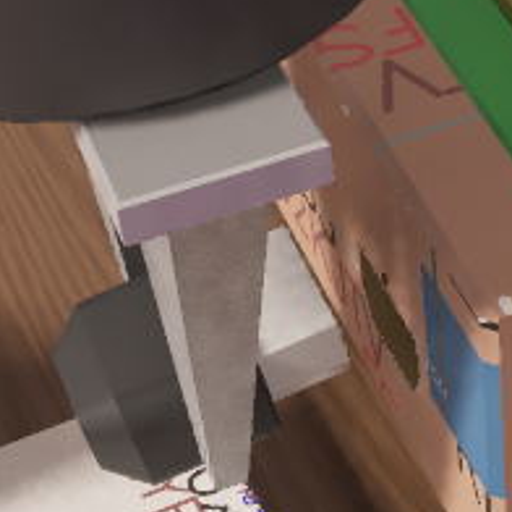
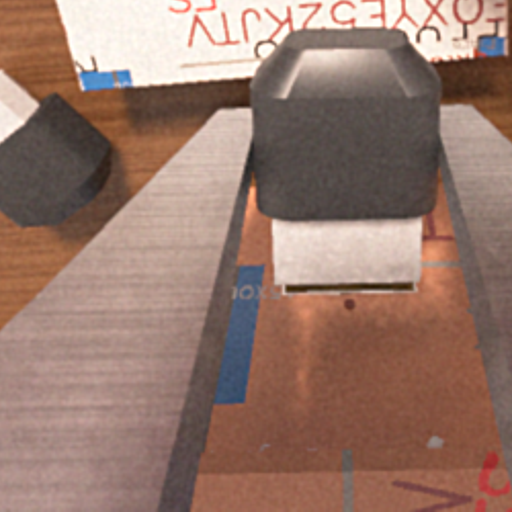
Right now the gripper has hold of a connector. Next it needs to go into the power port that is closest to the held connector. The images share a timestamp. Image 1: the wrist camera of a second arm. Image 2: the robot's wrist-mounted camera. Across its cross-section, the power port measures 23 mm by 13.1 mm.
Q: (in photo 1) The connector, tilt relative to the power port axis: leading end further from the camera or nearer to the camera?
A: nearer
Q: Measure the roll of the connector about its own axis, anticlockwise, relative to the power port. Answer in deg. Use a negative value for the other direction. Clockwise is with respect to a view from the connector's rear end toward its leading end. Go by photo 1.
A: +1
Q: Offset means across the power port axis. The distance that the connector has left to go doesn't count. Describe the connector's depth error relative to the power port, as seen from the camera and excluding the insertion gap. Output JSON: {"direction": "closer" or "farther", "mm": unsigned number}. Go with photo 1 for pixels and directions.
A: {"direction": "closer", "mm": 6.6}
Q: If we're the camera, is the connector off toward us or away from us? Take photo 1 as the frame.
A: toward us
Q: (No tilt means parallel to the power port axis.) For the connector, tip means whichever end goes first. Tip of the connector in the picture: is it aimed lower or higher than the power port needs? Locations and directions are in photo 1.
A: higher
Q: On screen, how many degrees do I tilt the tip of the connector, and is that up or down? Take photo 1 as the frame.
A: 6°, down
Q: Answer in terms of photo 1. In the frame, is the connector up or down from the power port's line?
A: It's up from the line in the frame.
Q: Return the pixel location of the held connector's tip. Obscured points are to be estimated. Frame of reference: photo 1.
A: [321, 303]
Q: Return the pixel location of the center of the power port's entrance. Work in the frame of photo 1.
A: [390, 324]
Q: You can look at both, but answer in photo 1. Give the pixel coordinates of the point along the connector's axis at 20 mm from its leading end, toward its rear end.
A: [194, 359]
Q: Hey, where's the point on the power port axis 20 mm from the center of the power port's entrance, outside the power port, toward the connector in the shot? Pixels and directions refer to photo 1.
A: [263, 366]
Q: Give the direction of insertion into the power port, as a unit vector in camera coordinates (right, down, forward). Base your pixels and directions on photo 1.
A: [0.93, -0.31, 0.20]
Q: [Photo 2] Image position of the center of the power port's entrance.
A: [348, 263]
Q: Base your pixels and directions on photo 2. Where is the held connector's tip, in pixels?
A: [346, 258]
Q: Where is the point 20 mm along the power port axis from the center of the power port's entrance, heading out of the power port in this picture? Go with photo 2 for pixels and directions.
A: [347, 174]
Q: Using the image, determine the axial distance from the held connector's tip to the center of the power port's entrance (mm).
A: 10.1 mm
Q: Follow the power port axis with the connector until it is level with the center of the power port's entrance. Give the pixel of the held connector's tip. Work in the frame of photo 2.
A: [347, 303]
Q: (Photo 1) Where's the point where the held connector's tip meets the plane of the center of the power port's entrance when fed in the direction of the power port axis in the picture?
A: [387, 282]
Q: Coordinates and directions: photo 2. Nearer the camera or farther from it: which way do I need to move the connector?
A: Farther from it.
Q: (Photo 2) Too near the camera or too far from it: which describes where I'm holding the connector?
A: Too near the camera.
